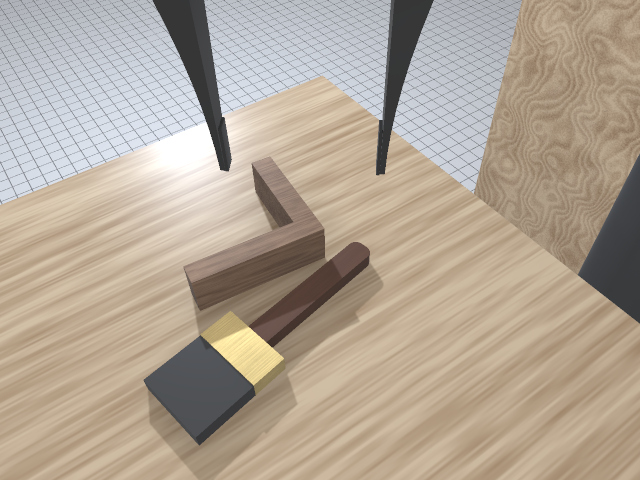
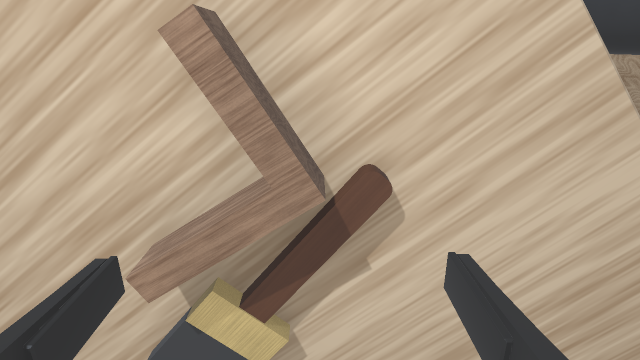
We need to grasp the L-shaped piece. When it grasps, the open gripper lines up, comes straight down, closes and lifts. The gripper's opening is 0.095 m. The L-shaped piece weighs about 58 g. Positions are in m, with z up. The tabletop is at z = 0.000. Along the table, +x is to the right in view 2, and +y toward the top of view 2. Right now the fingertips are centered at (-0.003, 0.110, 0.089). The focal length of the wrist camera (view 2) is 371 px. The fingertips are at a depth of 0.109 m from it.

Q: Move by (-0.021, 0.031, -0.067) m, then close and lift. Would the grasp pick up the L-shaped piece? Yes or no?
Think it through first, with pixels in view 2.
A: Open fingertips: (136, 122) and (355, 120)
Their height above the table: 0.022 m
Way in: clear.
The fingers overlap it by 0.011 m from their tips.
Width at the pads: 0.027 m
Once gripped, the pads press on it head-on.
Weight: about 58 g
Center of mass: (234, 174), 0.029 m horizontally from the middle of where it's gripped
The pads can hold that.
Answer: Yes

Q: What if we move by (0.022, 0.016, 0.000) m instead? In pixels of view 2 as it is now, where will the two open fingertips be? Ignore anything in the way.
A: (190, 225) and (528, 221)

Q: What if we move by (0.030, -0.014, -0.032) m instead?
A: (246, 255) and (491, 252)
